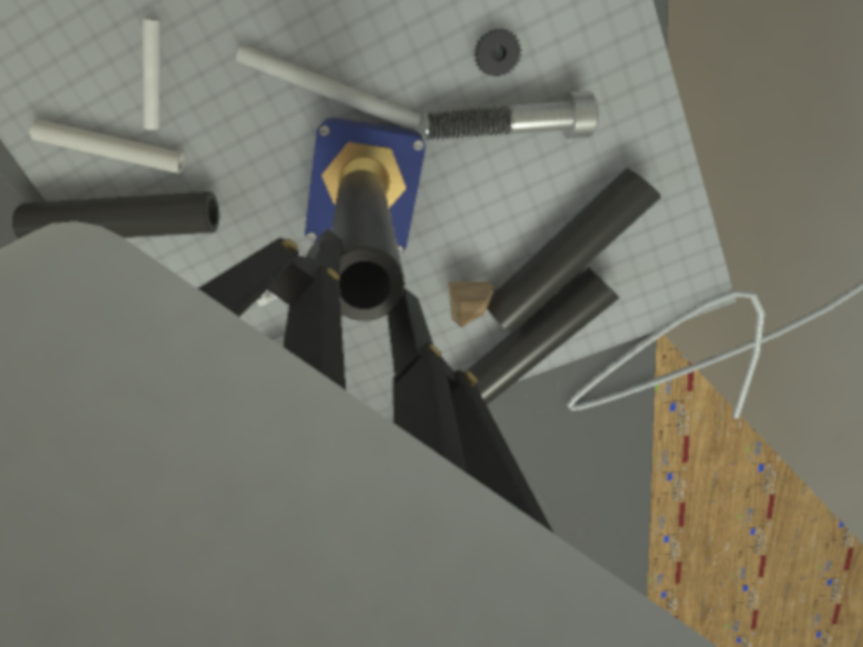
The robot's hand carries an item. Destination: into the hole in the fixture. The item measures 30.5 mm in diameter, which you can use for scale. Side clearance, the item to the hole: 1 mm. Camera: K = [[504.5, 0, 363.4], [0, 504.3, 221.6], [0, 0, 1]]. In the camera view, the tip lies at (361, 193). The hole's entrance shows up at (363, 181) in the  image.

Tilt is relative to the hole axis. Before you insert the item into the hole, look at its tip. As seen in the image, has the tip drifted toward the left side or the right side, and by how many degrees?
The left side, 2 degrees

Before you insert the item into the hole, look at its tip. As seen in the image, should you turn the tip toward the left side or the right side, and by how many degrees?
The right side, 2 degrees

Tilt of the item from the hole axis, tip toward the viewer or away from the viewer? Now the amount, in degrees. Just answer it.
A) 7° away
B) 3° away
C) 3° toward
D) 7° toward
B

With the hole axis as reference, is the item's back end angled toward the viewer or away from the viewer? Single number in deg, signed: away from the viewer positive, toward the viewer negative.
-3

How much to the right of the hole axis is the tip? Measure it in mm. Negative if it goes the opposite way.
-0.8

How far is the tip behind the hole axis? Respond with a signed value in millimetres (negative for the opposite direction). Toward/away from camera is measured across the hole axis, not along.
+1.4

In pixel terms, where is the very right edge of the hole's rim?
(387, 184)

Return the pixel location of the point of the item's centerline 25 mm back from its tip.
(361, 203)

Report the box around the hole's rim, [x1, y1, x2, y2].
[340, 158, 387, 204]

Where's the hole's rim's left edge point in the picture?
(340, 179)

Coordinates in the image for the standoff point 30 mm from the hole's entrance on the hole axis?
(362, 195)

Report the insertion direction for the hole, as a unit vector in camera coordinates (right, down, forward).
[0.03, -0.35, 0.94]

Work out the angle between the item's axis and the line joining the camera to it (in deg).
14°

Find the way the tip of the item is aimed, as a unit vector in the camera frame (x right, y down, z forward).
[-0.01, -0.30, 0.95]

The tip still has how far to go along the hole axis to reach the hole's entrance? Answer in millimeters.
Can't tell exactly from this far: probably 0 to 34 mm. A closer look would help.

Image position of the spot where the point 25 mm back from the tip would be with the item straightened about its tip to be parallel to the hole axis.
(359, 205)

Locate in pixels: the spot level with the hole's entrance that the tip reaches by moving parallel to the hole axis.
(362, 183)
